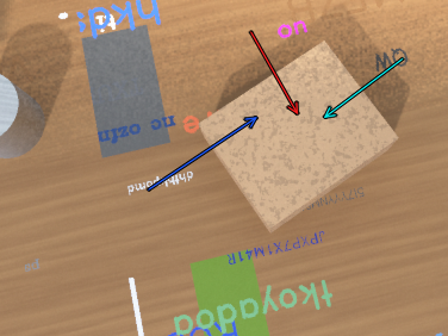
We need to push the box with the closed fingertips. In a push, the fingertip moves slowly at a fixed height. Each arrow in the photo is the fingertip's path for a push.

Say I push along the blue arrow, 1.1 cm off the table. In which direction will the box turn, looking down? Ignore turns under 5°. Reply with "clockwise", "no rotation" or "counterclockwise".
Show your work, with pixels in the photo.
The push goes from (148, 189) to (255, 117).
In the photo, it goes mostly right.
The center of mass is at (297, 137).
The push's line passes above the center of mass.
Pushing right, above the center of mass, turns it clockwise.
Answer: clockwise
